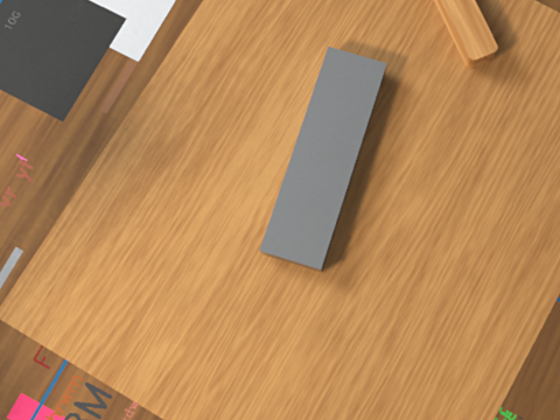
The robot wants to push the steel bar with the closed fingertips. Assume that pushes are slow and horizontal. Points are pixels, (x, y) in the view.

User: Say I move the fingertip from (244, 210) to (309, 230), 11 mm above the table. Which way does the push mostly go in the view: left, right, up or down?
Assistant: right

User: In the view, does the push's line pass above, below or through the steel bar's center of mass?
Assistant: Below it

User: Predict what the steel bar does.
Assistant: It slides, and turns counterclockwise by about 20° (seen from above).
